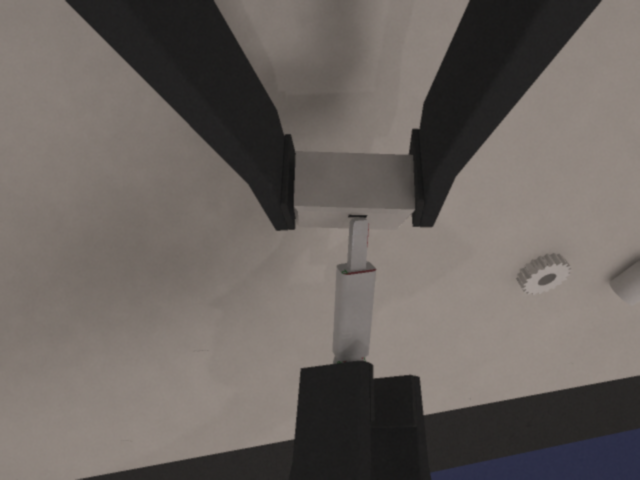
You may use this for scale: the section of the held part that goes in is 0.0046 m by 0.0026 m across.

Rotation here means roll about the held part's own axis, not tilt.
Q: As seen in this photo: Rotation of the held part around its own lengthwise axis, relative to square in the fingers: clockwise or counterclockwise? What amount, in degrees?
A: 18° clockwise
